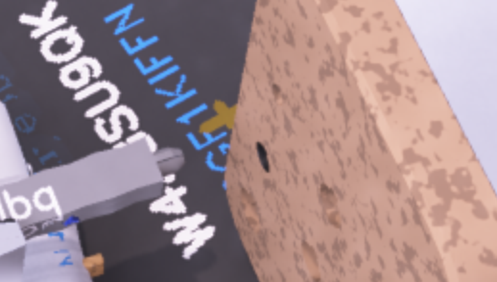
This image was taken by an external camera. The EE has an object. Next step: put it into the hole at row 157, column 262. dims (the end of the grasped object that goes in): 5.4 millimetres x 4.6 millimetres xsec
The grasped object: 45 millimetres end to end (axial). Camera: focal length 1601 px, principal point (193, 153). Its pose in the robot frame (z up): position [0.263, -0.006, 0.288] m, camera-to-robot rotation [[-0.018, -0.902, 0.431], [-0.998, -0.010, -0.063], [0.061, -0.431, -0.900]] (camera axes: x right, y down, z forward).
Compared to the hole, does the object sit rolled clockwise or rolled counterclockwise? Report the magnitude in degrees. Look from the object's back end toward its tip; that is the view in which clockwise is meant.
Hard to tell from this view: probably between 24° clockwise and 5° counterclockwise. I'd look again from closer, or from another side.

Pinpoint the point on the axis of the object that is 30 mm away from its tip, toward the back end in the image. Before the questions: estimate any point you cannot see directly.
(12, 214)

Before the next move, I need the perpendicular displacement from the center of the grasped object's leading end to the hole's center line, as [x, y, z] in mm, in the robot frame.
[-5.8, -2.2, 3.2]

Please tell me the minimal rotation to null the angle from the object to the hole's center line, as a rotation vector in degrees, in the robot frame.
[0, 0, 0]

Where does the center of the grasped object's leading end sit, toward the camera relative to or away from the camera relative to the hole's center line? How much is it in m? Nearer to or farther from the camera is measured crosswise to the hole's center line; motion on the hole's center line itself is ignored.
away, 0.0053 m

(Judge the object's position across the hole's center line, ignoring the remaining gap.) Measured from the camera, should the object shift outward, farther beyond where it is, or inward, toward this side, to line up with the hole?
Inward

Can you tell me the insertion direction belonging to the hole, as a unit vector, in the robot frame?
[0.36, -0.93, 0.00]

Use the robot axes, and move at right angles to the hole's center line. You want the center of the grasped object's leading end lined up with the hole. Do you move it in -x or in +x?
-x

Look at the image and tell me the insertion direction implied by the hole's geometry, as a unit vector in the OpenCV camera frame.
[0.93, -0.31, 0.21]

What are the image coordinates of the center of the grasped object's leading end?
(181, 156)

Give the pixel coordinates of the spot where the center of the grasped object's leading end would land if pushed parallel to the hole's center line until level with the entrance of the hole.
(246, 134)

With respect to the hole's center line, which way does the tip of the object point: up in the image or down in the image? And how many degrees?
0°

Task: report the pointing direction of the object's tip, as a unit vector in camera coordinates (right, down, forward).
[0.93, -0.31, 0.21]

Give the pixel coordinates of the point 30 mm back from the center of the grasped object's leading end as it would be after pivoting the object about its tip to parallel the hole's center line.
(12, 214)

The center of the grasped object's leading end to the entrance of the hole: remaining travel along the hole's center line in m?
0.0119 m
